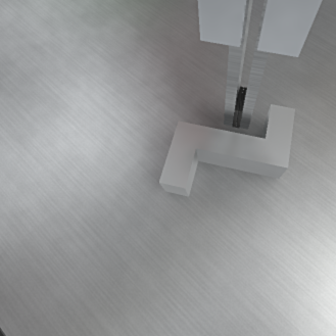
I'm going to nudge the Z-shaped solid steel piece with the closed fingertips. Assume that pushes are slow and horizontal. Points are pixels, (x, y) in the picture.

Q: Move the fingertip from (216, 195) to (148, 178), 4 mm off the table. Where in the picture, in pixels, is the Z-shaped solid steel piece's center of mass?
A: (229, 150)

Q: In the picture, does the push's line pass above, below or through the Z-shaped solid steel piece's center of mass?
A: Below it

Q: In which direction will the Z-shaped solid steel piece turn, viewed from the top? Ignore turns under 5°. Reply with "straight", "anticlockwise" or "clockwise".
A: clockwise
